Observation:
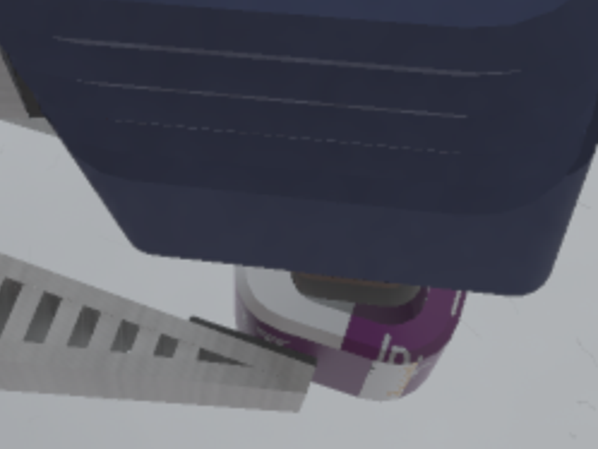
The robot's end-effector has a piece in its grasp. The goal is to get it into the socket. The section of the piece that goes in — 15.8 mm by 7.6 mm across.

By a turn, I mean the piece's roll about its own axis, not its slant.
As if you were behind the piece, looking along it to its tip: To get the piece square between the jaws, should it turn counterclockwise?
yes

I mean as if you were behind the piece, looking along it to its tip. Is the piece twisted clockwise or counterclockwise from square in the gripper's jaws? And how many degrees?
clockwise, 6°

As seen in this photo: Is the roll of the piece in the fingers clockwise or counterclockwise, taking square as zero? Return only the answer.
clockwise

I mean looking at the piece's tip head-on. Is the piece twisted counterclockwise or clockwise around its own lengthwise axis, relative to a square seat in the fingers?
counterclockwise
